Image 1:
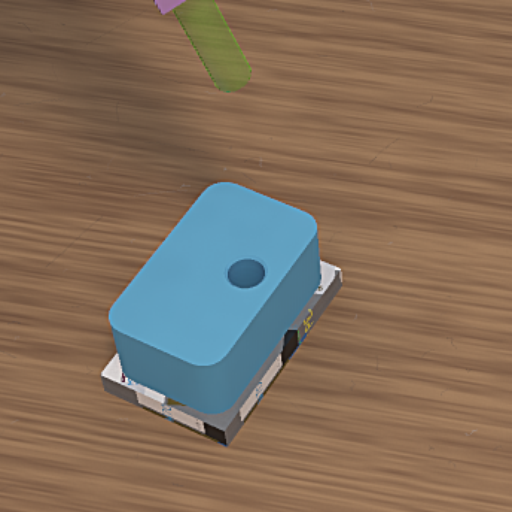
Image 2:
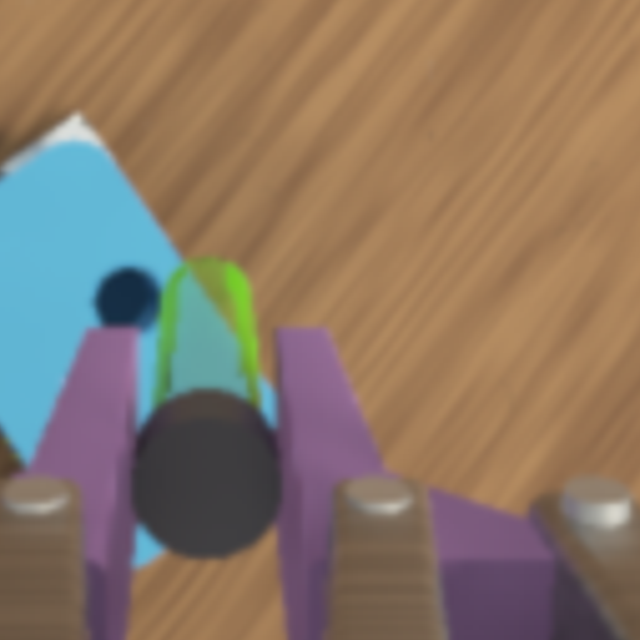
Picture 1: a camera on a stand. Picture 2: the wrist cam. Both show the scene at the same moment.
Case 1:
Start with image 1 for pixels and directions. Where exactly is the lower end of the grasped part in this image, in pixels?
(234, 79)
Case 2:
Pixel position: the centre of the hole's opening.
(246, 271)
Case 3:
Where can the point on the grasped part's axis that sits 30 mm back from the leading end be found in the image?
(191, 2)
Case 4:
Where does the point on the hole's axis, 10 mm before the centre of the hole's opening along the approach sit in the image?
(243, 251)
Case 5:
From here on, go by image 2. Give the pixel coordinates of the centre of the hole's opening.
(128, 302)
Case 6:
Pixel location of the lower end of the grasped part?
(206, 298)
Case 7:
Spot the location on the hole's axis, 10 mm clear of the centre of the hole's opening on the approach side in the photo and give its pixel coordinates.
(134, 304)
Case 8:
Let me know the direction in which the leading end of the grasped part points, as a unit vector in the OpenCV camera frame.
[0.00, -0.19, 0.98]
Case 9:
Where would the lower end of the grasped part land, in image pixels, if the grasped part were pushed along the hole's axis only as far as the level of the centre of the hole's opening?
(137, 279)
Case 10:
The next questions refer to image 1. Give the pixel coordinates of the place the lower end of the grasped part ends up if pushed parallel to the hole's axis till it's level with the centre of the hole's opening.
(259, 270)
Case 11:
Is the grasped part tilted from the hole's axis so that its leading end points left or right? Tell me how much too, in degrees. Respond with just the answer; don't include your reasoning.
right, 17°
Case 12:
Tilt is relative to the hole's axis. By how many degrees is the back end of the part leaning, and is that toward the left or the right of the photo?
17°, toward the left.
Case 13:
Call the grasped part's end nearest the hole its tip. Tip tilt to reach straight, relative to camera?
3° away from the camera.
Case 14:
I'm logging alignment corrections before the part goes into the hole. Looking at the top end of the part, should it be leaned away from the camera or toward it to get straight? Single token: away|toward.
toward
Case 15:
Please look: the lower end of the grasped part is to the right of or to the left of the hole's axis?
right
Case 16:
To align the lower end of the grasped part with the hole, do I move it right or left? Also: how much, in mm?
left, 4.5 mm
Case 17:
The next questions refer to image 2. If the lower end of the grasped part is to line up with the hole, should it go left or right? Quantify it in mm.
left, 1.7 mm
